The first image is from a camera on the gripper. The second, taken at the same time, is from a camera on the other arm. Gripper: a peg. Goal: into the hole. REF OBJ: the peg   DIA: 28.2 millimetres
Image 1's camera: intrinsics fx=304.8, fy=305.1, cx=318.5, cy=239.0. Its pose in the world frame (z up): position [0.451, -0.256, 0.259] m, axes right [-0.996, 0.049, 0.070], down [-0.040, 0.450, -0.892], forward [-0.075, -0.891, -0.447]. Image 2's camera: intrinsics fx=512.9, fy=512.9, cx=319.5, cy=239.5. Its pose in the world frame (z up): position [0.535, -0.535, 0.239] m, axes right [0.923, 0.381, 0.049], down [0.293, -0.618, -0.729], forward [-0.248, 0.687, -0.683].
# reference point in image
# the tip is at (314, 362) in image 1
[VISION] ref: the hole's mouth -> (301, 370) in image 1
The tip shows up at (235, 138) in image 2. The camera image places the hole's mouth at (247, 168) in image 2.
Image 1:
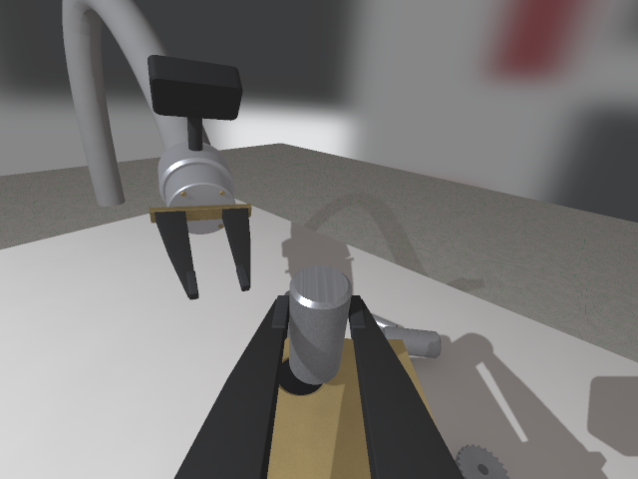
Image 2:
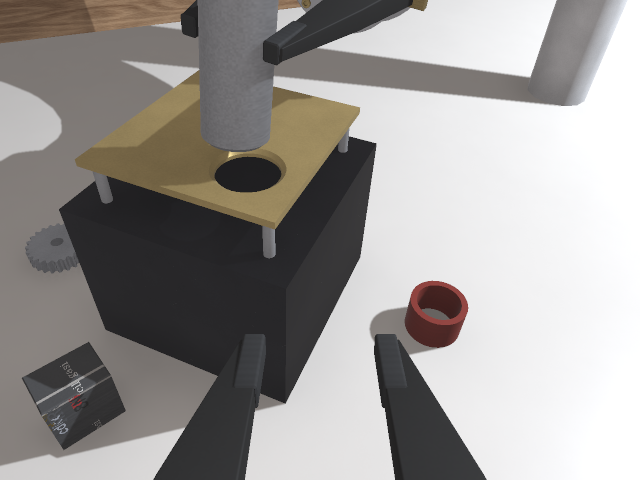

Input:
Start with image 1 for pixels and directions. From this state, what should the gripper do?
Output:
Tilt the peg's tail end 7.7 degrees away from the camera, pivoting on its tip. Shift the peg 7 mm left and 3 mm away from the camera. Then push it straight in.
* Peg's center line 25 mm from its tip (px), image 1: (317, 332)
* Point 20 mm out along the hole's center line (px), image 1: (302, 345)
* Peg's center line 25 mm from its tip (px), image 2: (236, 79)
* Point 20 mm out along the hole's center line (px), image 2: (245, 127)
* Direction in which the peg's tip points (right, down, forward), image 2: [-0.12, 0.80, 0.59]
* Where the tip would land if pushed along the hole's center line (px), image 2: (237, 160)
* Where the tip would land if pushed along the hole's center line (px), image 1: (313, 375)
